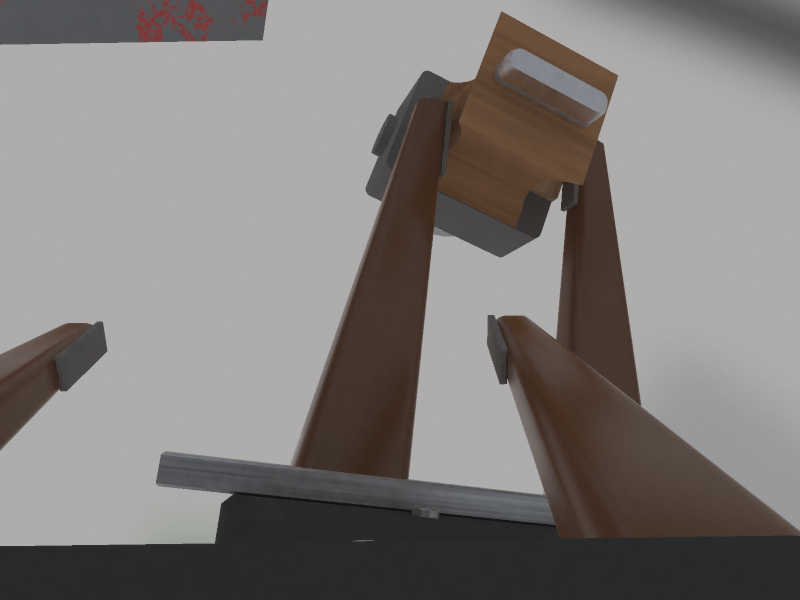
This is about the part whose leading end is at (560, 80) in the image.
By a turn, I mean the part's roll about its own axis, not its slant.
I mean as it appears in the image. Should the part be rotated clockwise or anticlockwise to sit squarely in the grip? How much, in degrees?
14° anticlockwise
